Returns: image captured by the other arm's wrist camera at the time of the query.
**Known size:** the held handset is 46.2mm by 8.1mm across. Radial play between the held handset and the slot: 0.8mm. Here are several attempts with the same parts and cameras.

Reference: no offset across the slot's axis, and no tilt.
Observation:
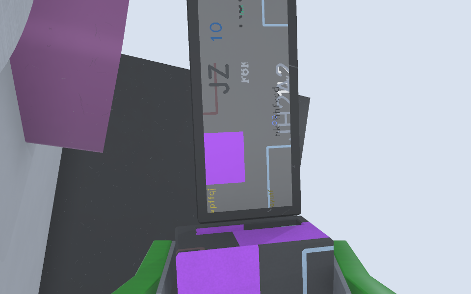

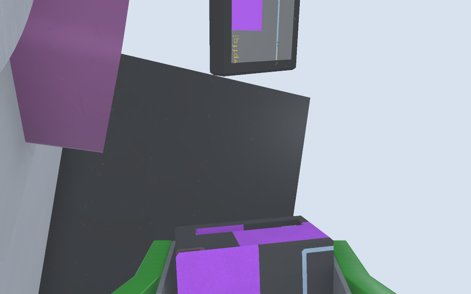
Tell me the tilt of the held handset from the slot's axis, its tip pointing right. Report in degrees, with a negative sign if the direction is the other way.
-3
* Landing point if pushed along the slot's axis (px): (261, 225)

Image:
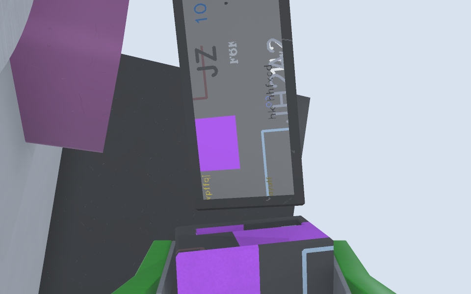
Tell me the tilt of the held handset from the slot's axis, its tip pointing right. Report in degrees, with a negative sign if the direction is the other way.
3
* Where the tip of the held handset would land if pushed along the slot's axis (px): (250, 231)

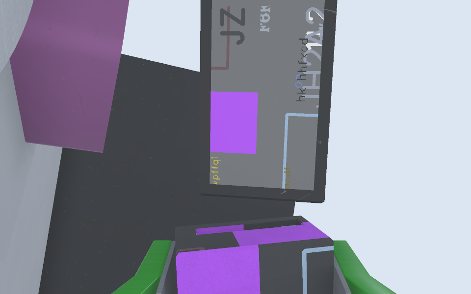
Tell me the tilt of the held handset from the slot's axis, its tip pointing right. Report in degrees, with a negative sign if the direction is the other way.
-4
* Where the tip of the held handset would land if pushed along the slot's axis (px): (262, 245)

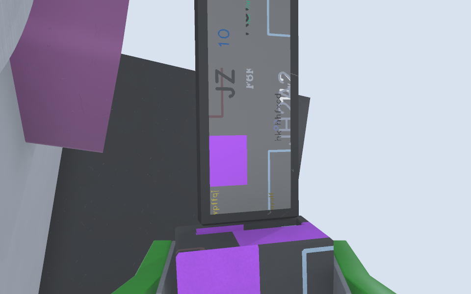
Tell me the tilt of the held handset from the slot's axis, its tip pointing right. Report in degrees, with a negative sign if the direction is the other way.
-2
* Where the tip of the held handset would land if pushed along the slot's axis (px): (249, 223)

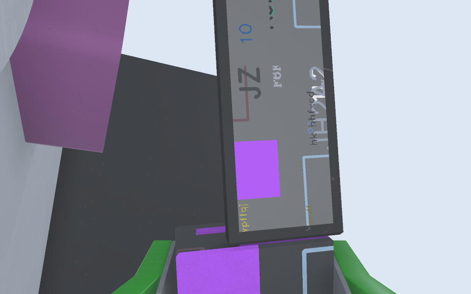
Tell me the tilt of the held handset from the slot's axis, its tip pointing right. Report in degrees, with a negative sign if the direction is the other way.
2
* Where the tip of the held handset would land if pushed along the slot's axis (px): (284, 239)
